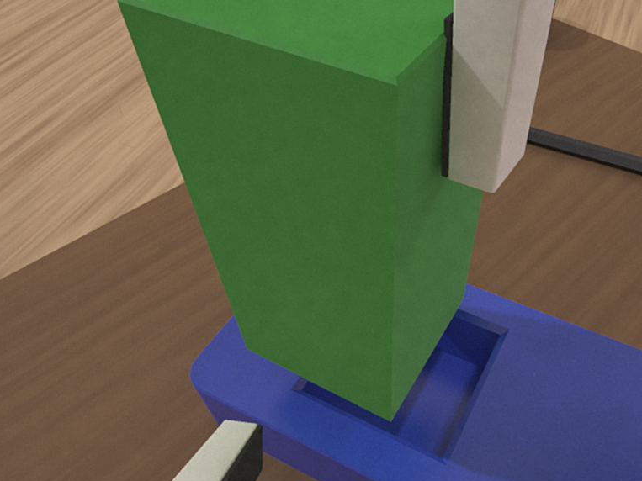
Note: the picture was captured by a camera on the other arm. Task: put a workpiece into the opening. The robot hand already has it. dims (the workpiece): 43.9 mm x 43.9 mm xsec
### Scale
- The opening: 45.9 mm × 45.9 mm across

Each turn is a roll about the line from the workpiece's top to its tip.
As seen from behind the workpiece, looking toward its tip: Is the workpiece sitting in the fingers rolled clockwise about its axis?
No
